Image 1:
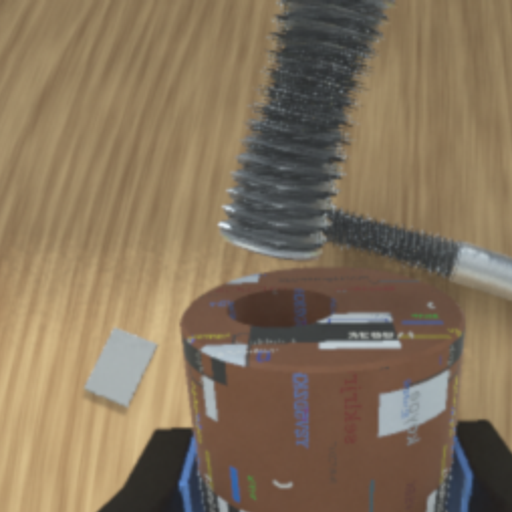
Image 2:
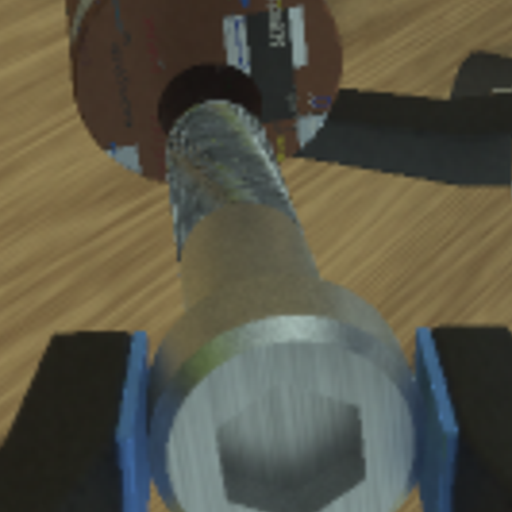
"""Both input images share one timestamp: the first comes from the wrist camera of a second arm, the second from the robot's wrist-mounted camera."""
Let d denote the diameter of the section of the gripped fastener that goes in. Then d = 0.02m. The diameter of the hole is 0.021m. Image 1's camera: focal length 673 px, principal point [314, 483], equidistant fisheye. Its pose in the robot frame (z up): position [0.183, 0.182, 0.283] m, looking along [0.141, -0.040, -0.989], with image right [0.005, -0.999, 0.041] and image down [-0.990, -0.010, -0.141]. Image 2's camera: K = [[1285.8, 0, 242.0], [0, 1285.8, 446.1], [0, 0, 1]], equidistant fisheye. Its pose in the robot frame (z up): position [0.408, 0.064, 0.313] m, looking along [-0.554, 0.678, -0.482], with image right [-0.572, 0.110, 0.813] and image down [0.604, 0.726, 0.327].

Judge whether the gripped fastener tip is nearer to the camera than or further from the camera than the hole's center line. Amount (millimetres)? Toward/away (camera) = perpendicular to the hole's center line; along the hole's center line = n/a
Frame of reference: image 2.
further, 2 mm

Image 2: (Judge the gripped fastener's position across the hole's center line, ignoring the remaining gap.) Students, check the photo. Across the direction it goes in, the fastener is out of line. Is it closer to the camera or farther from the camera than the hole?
Farther
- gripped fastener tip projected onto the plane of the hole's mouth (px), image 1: [272, 306]
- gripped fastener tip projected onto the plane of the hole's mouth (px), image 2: [207, 117]
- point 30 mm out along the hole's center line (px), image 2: [231, 191]
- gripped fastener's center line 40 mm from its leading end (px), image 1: [327, 32]
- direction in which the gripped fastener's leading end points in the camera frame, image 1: [-0.26, 0.81, 0.53]
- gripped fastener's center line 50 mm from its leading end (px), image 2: [238, 236]
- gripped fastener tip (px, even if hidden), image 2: [216, 148]
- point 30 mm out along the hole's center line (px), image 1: [275, 148]
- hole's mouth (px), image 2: [210, 109]
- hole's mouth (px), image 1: [282, 306]

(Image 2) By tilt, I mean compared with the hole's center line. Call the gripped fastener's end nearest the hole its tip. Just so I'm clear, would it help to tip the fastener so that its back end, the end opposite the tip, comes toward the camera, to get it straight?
No

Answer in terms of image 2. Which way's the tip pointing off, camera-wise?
Away from the camera.
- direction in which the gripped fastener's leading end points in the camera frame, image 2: [-0.09, -0.49, 0.87]
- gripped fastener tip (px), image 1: [269, 244]

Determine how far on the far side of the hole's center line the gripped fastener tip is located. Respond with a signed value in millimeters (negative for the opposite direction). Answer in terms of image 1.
1

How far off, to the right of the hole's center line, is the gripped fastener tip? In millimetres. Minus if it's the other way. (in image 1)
-2
